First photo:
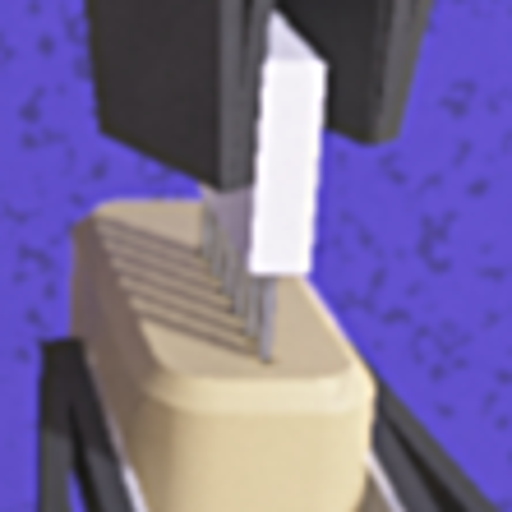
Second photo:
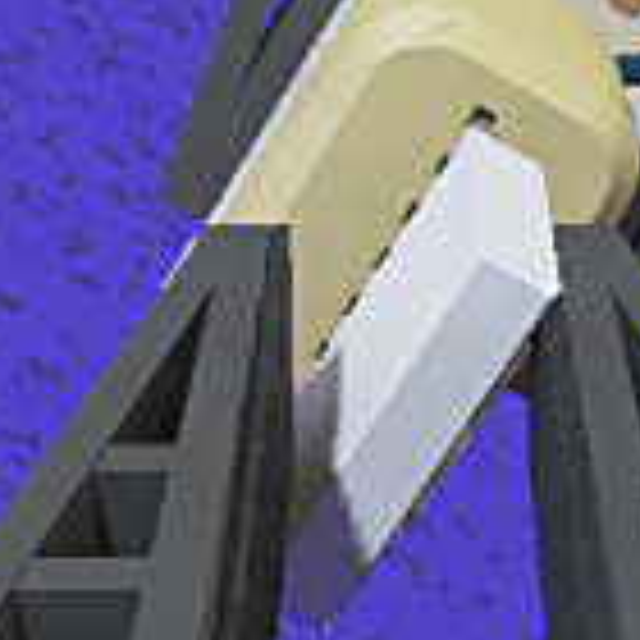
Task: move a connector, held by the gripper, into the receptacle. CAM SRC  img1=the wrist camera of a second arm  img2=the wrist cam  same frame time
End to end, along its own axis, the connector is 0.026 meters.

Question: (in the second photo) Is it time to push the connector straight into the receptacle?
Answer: Yes. It's lined up and straight, so guide it straight in.
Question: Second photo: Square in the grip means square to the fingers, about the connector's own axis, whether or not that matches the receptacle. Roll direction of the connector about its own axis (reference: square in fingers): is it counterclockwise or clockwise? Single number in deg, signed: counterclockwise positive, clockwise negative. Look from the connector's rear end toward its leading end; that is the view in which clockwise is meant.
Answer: -31
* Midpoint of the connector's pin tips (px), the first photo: x=233, y=302
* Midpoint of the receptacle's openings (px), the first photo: x=233, y=305
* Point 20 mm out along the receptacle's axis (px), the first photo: x=248, y=87
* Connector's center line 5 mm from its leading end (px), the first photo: x=236, y=249
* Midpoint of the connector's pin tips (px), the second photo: x=403, y=246
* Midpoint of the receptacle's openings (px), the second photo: x=404, y=242
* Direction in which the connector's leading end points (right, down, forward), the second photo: [0.00, -0.34, 0.94]
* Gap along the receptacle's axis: 0.2 mm
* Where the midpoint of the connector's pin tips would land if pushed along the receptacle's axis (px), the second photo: x=403, y=245
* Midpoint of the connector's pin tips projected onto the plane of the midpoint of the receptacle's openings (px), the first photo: x=233, y=304
